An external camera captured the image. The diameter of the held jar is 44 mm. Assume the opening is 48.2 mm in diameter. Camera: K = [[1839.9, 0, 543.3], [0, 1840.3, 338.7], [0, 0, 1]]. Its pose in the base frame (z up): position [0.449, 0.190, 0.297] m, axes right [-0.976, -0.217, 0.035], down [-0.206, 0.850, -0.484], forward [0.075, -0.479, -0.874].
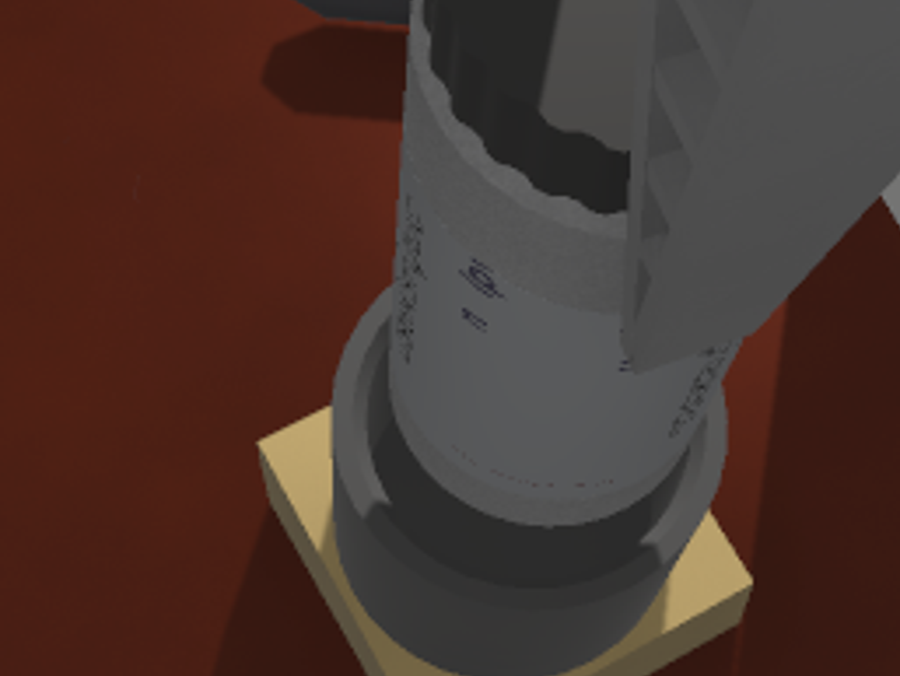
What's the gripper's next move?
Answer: It's lined up and straight, so slide it straight in.
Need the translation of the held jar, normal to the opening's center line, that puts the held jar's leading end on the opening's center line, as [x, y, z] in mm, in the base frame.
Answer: [0.6, 1.2, -0.1]
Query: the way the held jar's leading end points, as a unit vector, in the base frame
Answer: [0.09, -0.09, -0.99]
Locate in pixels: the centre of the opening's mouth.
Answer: [531, 415]
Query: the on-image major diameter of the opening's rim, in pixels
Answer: 328 px
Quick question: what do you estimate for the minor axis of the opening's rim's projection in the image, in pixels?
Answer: 305 px
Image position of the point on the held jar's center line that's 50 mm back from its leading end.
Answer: [587, 224]
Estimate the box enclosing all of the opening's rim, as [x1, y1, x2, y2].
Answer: [367, 267, 692, 574]
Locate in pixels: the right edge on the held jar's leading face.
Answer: [681, 417]
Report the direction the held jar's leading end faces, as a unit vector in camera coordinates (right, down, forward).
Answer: [-0.10, 0.38, 0.92]
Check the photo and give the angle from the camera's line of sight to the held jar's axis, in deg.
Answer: 22°
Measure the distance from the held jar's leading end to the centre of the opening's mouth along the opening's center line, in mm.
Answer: 12 mm
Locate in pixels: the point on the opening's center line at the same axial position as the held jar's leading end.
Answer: [538, 387]
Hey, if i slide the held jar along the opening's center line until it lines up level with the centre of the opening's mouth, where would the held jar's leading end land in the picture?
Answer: [536, 408]
